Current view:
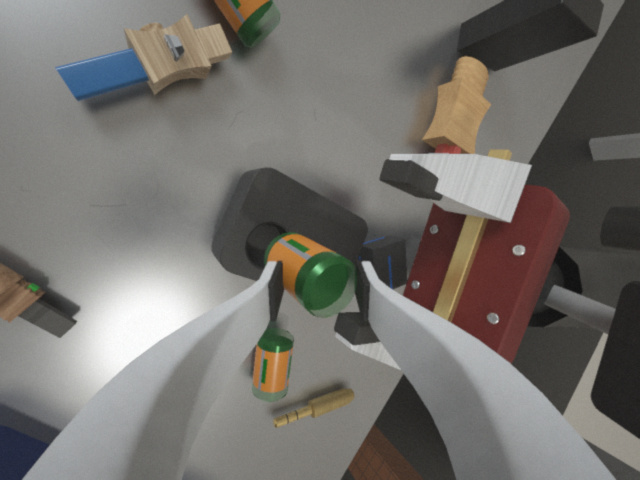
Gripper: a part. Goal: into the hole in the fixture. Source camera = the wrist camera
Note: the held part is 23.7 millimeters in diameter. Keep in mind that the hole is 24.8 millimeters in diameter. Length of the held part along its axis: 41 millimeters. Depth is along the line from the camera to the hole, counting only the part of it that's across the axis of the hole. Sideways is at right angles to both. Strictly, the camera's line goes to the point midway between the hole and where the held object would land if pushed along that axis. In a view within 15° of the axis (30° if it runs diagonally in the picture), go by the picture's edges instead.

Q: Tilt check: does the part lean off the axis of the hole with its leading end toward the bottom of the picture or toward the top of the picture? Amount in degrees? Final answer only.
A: 3° up
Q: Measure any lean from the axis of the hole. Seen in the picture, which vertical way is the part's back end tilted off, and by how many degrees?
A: Down, 3°
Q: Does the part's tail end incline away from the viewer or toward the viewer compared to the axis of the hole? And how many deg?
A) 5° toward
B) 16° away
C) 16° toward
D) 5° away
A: D
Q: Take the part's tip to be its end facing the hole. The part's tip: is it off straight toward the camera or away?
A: Toward, by 5°.
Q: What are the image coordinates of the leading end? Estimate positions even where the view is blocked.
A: (286, 255)
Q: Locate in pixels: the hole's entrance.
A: (270, 246)
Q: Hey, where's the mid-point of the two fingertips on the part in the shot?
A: (319, 276)
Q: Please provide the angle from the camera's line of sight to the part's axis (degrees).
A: 31
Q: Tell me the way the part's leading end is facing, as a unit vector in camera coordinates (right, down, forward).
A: [-0.51, -0.27, 0.81]
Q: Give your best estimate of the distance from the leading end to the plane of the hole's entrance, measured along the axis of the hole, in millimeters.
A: 22.7
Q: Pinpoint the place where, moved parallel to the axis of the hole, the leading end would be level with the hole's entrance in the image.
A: (270, 247)
